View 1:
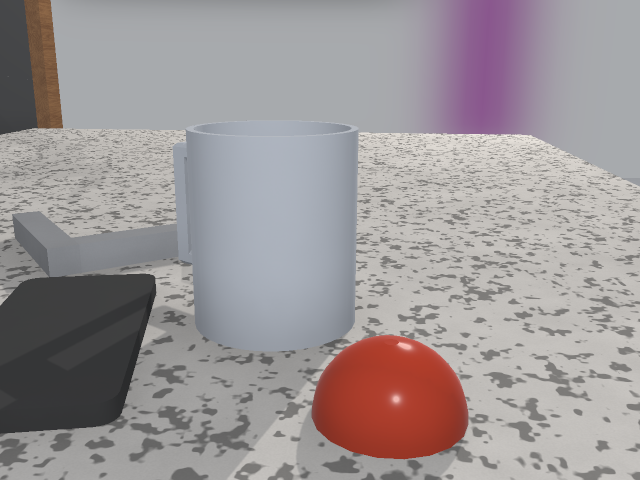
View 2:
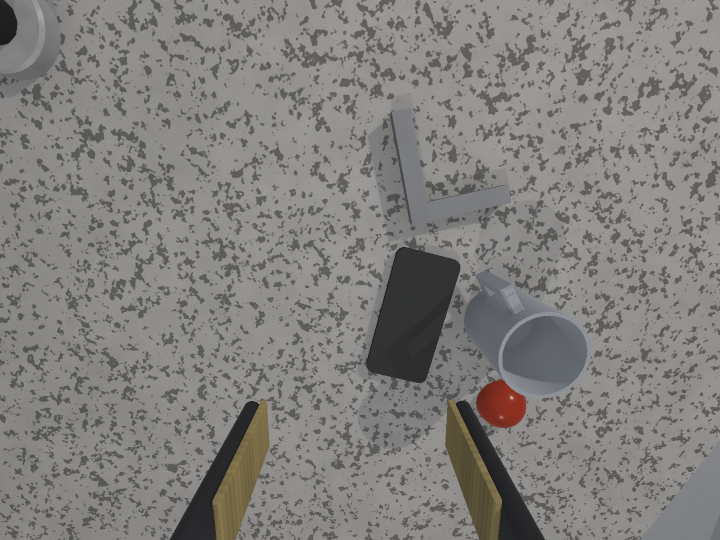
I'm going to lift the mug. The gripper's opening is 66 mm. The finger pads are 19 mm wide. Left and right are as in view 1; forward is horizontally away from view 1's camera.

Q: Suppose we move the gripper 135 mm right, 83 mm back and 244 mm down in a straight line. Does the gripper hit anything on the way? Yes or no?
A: No
